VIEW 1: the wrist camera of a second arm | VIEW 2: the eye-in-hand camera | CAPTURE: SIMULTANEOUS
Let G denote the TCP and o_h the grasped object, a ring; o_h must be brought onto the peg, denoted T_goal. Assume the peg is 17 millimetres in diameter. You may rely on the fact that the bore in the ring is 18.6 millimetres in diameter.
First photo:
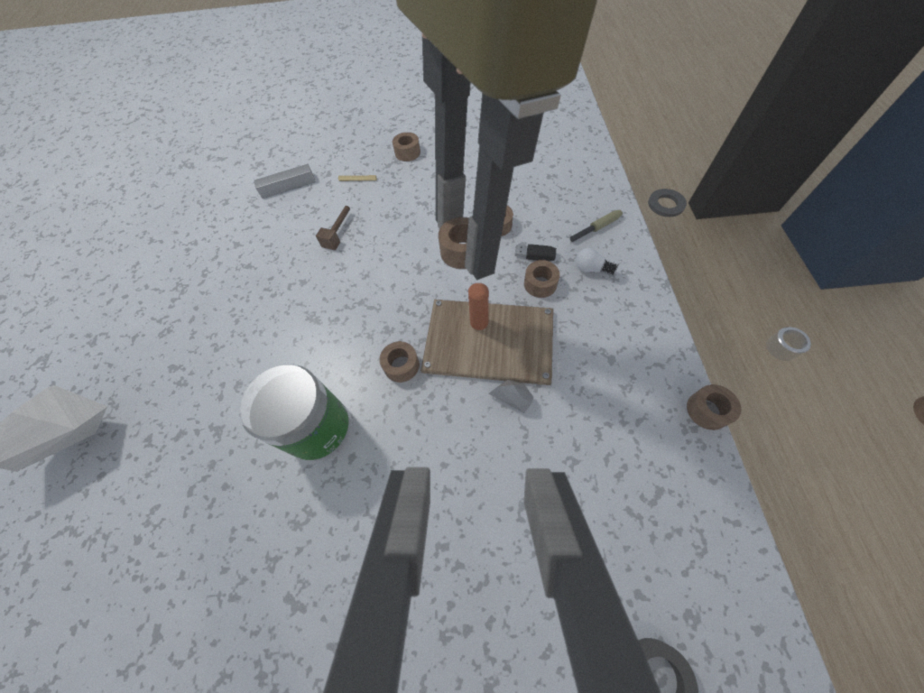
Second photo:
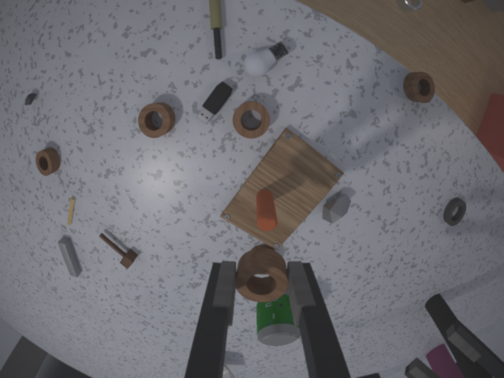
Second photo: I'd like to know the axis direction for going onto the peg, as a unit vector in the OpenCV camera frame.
[0.00, -0.39, 0.92]
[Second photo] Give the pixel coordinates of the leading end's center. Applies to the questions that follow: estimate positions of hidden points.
[261, 267]
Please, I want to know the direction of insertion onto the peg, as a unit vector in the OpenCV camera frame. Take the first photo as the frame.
[0.05, 0.46, 0.89]
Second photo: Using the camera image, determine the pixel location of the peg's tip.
[267, 223]
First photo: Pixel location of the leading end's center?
[463, 252]
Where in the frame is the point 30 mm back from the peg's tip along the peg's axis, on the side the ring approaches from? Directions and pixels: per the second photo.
[270, 245]
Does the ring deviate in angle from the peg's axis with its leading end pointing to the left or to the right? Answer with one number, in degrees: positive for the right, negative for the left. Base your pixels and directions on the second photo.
+2
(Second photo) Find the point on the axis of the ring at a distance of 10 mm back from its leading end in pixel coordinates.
[261, 277]
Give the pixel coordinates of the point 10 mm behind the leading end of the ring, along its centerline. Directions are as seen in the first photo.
[462, 241]
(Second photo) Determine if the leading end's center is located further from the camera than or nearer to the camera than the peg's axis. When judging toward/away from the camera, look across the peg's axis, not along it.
further
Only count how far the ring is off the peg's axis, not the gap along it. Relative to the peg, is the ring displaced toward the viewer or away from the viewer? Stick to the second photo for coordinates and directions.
Away from the viewer
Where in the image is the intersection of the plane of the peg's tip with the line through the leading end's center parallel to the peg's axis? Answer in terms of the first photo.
[465, 288]
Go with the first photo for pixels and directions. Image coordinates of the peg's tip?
[478, 289]
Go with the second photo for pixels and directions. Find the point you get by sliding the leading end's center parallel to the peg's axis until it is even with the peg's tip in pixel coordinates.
[259, 232]
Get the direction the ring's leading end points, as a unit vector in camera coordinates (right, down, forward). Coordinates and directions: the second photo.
[0.04, -0.36, 0.93]
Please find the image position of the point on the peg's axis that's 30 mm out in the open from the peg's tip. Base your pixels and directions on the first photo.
[477, 265]
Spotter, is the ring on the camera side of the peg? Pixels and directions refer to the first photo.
No
